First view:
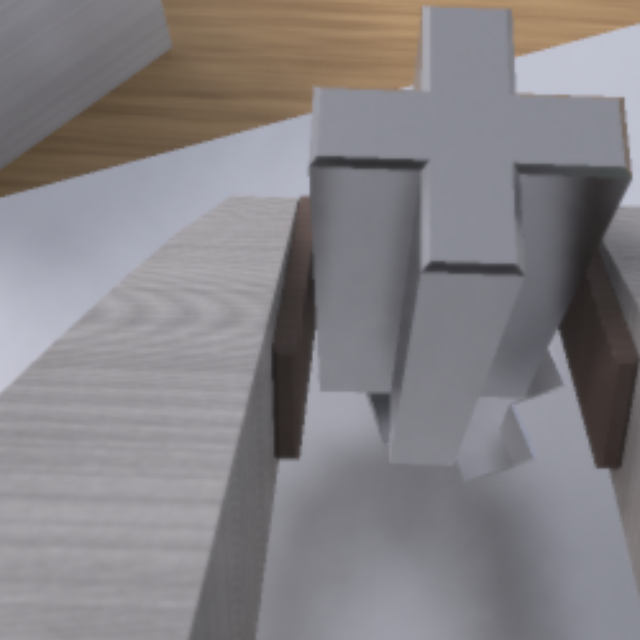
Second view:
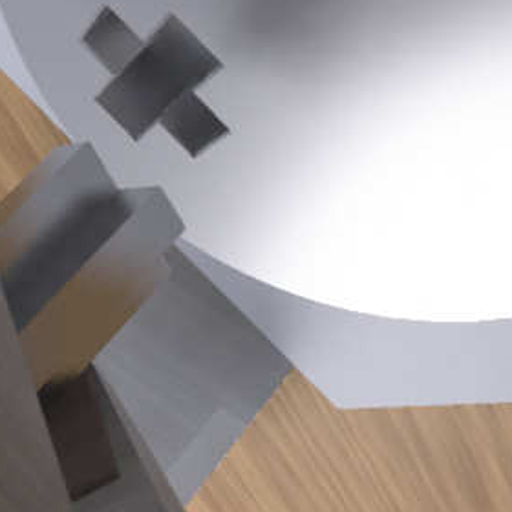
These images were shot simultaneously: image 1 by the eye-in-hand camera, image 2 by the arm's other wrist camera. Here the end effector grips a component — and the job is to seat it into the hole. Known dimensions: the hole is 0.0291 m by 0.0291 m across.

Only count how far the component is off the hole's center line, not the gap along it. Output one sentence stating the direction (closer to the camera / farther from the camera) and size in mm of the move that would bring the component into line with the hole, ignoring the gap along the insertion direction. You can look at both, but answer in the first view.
Move it 8.7 mm farther from the camera.

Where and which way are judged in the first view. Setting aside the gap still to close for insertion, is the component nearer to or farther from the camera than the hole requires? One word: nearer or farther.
nearer

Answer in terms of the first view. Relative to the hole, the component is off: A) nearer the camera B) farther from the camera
A

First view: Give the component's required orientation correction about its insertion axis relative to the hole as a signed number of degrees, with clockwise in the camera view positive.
-20.4°

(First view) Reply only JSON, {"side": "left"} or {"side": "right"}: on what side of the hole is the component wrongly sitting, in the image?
{"side": "left"}

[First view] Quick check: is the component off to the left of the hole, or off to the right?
It's off to the left.

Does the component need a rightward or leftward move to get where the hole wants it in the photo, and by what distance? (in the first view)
Rightward, 6.3 mm
